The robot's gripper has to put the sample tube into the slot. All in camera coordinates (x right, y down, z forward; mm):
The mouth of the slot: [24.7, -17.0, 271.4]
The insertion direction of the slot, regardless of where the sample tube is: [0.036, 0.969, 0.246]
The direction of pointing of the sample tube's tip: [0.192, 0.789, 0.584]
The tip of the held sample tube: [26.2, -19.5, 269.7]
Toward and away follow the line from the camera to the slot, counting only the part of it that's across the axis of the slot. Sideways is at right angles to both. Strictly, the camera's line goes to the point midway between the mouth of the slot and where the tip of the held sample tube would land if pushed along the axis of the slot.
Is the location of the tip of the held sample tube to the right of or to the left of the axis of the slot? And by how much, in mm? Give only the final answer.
Right, 2 mm

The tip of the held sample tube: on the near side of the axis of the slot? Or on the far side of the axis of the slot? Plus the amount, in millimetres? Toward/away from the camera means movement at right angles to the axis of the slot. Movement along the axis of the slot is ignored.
Near side, 1 mm

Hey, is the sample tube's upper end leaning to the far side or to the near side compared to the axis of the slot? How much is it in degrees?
Near side, 22.8°

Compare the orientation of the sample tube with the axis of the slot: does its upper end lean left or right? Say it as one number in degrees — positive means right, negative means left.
-7.2
